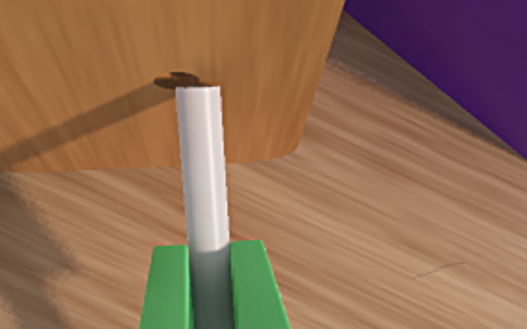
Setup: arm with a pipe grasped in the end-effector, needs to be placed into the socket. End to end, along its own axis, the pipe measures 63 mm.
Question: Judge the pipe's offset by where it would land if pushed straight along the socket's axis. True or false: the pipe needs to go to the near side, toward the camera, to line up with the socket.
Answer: False
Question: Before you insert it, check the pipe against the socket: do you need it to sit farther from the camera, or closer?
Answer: Farther
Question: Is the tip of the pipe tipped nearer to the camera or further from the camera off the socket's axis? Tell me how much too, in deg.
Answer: Nearer, 24°
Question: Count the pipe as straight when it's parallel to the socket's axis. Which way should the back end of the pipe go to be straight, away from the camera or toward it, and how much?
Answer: Toward the camera, 24 degrees.
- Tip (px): (197, 86)
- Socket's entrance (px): (176, 80)
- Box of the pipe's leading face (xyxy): [175, 85, 219, 88]
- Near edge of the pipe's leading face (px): (197, 88)
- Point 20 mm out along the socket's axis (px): (185, 209)
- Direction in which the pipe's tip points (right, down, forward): [-0.03, -0.95, -0.31]
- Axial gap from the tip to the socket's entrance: 1.5 mm
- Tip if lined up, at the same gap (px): (177, 90)
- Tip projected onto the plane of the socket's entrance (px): (196, 77)
